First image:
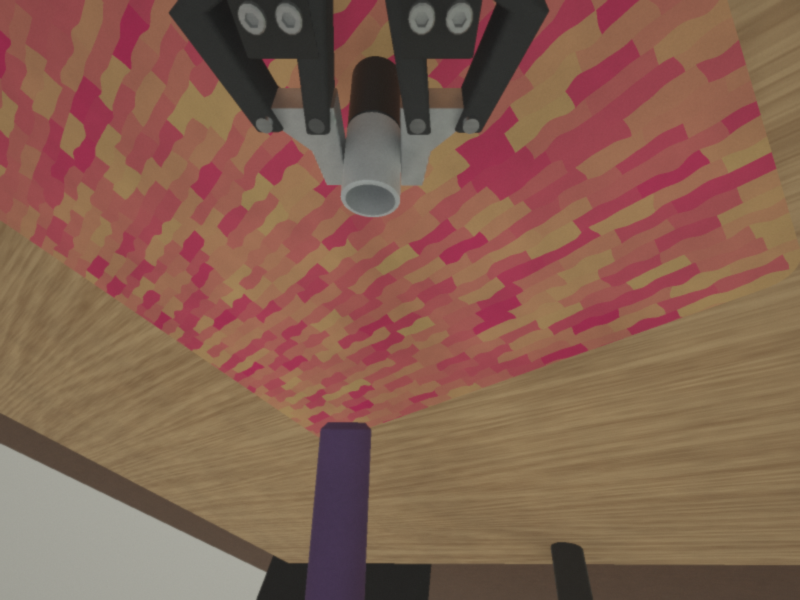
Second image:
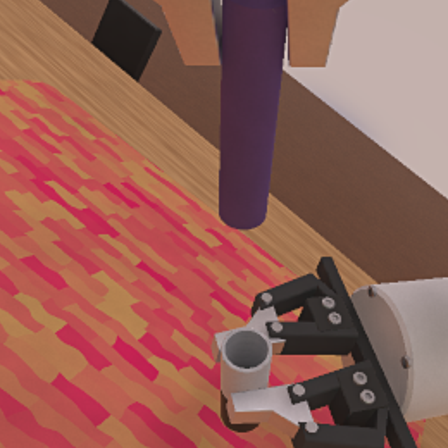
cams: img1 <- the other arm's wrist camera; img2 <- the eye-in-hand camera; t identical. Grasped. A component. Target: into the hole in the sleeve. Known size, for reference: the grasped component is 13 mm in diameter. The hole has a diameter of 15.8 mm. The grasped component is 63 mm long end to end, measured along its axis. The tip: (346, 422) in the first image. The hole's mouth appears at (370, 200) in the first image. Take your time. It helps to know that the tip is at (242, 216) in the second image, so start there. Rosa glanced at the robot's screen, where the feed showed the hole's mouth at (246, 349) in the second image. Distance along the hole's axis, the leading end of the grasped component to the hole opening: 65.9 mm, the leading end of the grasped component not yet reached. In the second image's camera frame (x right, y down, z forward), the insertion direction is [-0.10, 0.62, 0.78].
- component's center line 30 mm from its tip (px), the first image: (337, 563)
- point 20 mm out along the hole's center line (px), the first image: (367, 257)
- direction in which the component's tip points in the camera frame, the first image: [0.01, -0.94, 0.35]
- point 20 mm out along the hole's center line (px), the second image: (248, 318)
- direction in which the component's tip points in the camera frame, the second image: [-0.11, 0.61, 0.78]
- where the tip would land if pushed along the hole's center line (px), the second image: (236, 343)
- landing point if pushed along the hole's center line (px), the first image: (361, 206)

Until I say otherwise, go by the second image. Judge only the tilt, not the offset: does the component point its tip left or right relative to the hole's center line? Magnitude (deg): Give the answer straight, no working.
left, 1°

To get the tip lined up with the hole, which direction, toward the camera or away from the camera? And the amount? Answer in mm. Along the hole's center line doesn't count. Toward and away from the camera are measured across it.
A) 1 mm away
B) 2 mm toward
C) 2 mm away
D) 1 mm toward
B

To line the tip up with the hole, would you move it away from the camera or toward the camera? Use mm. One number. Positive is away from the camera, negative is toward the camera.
-2

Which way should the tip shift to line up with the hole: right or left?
right

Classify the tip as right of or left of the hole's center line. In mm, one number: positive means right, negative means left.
-4

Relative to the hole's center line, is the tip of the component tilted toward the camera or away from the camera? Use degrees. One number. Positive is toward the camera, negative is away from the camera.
0

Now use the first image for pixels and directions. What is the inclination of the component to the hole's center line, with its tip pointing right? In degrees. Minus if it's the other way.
0
